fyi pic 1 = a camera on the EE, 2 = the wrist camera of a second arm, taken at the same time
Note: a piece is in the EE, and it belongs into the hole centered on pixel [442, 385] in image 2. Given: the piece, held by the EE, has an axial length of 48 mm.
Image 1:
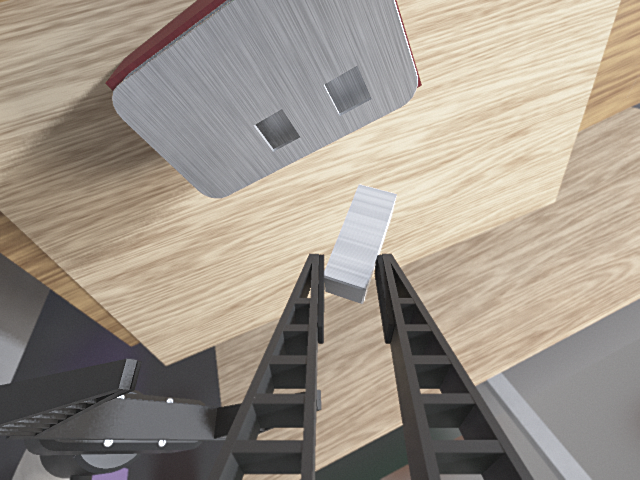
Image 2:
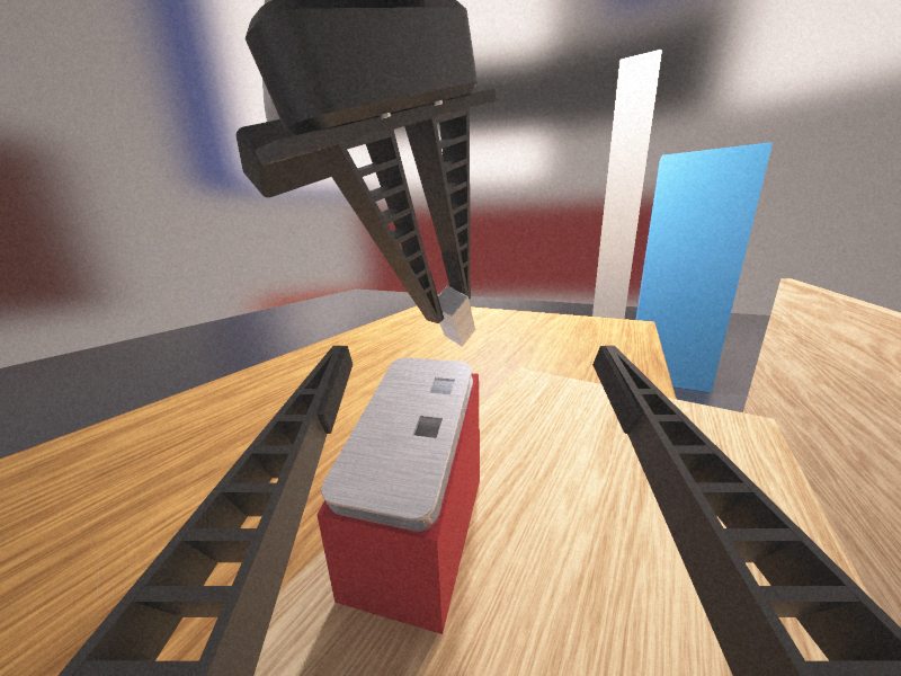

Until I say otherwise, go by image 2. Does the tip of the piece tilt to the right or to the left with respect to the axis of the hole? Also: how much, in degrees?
right, 7 degrees

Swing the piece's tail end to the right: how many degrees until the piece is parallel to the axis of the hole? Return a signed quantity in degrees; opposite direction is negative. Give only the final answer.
7

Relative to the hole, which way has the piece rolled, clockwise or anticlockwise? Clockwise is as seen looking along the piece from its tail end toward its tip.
clockwise

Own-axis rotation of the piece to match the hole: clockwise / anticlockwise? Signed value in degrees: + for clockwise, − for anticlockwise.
-28

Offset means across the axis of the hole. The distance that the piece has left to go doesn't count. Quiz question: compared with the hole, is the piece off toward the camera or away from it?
Toward it

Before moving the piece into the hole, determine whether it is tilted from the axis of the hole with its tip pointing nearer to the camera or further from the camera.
further

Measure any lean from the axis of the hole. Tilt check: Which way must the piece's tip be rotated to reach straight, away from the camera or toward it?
The tip must be rotated 27° toward the camera.
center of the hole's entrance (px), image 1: (348,92)
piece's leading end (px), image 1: (376,199)
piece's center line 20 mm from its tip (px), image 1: (363,234)
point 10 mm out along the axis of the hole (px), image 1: (350,100)
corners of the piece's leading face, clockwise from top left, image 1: (360,184), (395,193), (390,213), (358,205)
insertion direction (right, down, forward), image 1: [-0.06, -0.73, 0.68]
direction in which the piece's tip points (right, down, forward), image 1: [0.34, -0.84, 0.43]
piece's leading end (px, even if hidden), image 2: (460,333)
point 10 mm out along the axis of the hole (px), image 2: (440,378)
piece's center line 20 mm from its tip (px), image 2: (456,320)
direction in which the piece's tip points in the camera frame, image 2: [0.17, 0.43, 0.88]
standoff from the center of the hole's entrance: 0.0643 m
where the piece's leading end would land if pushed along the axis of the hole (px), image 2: (467,391)
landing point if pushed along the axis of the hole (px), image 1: (359,131)
